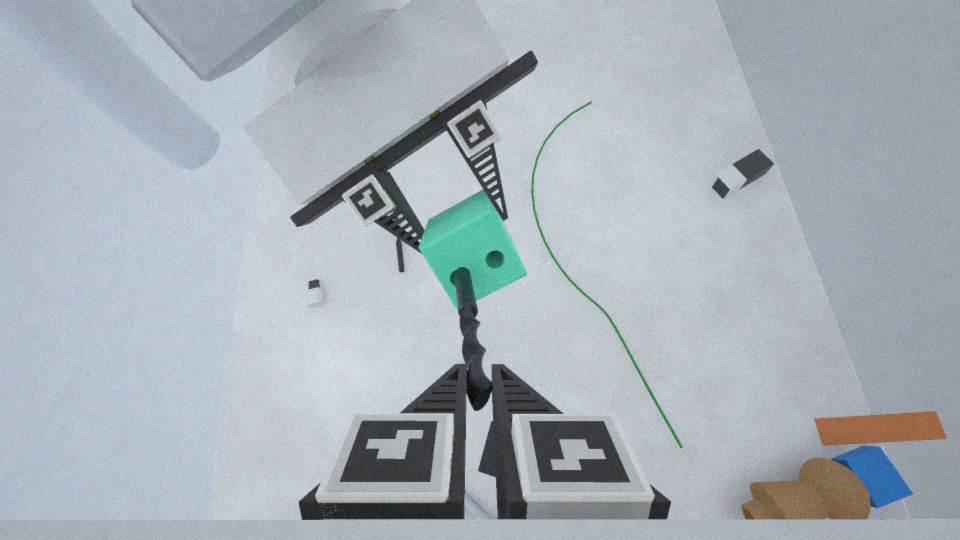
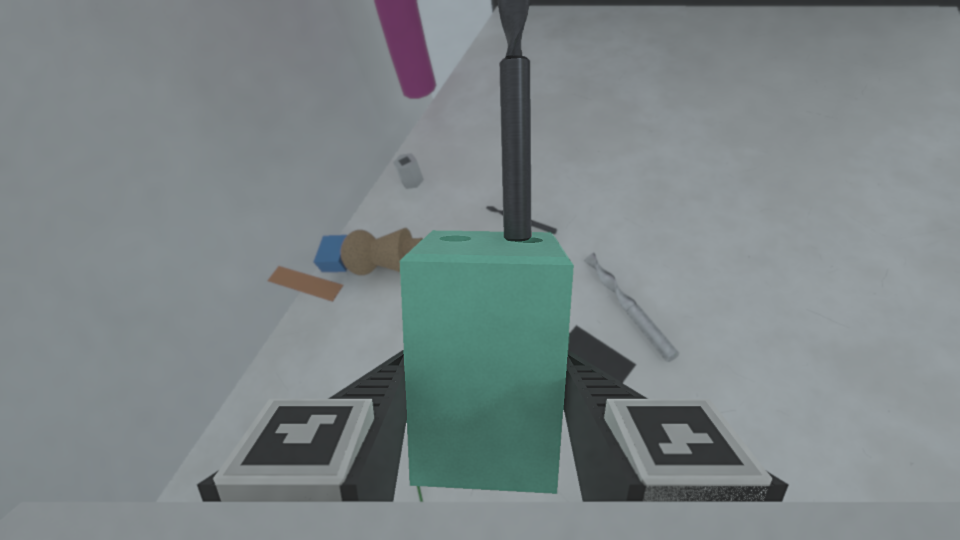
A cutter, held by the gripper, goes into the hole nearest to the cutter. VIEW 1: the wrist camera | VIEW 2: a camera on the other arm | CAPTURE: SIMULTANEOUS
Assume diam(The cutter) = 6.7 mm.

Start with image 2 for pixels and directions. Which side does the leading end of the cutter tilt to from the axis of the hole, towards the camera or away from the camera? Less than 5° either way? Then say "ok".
ok
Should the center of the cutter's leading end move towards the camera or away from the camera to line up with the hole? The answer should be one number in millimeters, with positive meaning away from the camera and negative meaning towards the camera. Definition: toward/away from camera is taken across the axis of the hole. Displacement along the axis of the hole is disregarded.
1
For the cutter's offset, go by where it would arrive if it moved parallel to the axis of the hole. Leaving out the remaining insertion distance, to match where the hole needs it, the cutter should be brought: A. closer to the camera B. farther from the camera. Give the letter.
B
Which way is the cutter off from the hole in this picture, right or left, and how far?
Left, 2 mm
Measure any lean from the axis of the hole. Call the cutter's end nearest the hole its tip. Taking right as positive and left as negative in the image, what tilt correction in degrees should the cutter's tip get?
-3°
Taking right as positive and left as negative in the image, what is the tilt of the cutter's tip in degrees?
3°
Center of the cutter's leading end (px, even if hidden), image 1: (462, 273)
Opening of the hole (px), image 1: (459, 278)
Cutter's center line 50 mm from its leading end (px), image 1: (470, 326)
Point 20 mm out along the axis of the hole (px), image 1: (458, 296)
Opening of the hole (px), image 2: (526, 239)
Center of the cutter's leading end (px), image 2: (517, 239)
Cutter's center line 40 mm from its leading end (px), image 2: (514, 55)
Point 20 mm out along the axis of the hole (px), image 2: (529, 153)
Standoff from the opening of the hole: 0 mm
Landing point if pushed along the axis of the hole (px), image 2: (517, 240)
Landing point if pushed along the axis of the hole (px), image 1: (462, 273)
